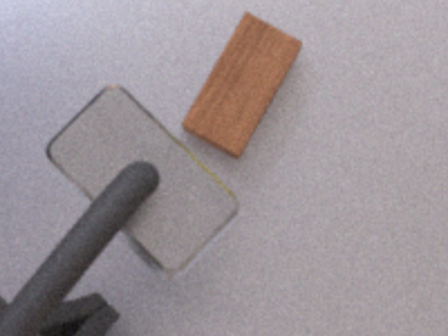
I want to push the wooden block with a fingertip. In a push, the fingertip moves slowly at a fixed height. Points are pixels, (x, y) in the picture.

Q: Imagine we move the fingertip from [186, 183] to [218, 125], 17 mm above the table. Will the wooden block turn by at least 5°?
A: No.
